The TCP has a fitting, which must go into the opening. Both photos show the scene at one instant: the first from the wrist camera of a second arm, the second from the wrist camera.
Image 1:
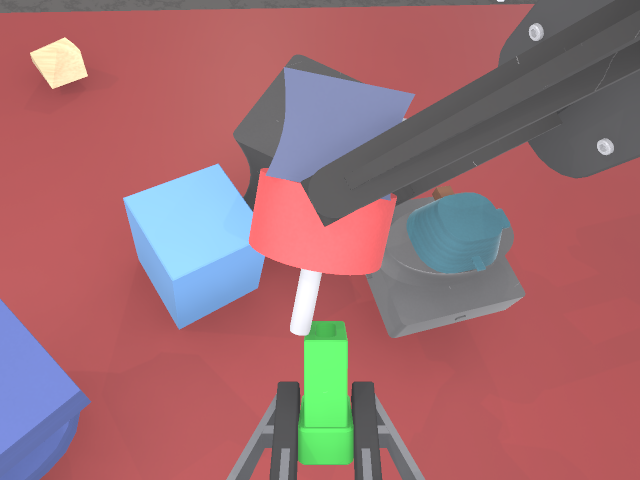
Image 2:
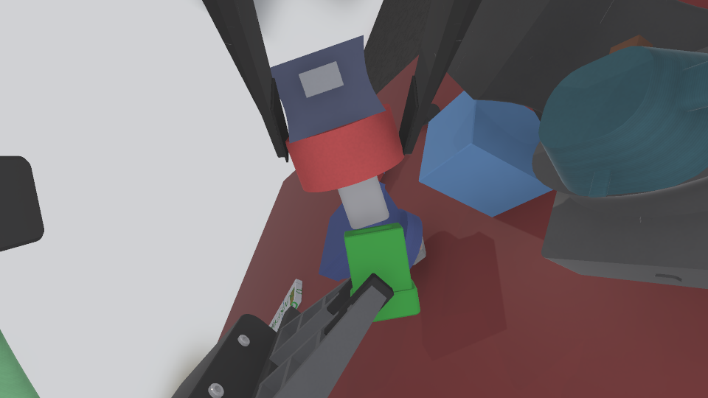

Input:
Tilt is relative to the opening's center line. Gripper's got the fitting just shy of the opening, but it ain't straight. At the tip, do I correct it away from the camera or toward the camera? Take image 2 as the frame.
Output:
Toward

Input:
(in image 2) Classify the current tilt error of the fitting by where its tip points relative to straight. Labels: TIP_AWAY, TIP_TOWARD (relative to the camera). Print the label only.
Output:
TIP_AWAY

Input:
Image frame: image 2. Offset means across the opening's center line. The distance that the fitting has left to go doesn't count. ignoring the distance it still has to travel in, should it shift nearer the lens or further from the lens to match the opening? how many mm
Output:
nearer the lens, 7 mm

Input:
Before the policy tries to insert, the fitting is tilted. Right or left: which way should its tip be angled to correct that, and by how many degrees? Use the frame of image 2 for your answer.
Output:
Left, 9 degrees
